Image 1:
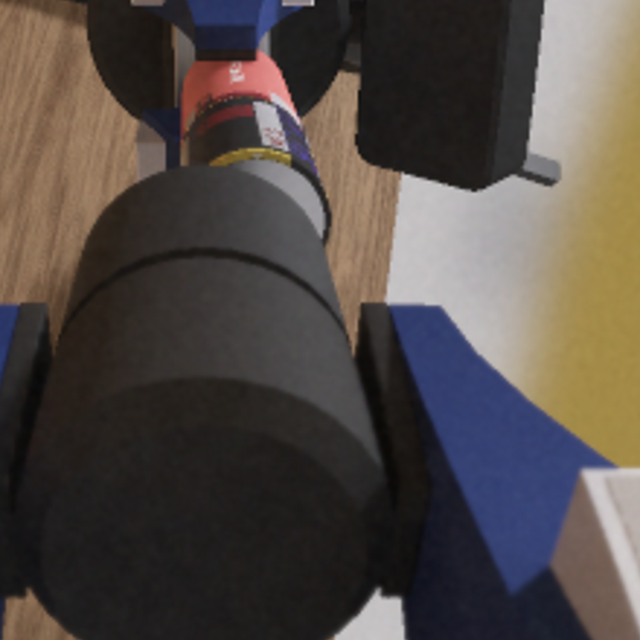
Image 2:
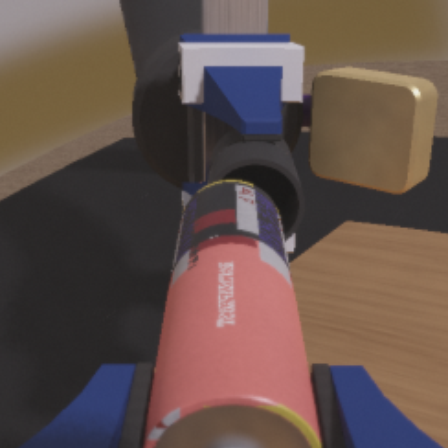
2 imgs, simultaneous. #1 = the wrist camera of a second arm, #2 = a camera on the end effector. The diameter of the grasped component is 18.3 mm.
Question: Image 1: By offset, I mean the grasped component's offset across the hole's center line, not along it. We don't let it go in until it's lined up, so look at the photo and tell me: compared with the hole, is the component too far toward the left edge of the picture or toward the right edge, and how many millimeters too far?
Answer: Toward the right edge, 5.8 mm

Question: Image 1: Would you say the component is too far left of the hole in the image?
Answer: No

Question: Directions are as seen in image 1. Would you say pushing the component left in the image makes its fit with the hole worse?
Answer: No

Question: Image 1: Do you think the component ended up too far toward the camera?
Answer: No

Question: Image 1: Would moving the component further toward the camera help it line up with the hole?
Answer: Yes

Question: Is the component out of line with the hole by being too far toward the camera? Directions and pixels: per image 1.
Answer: No
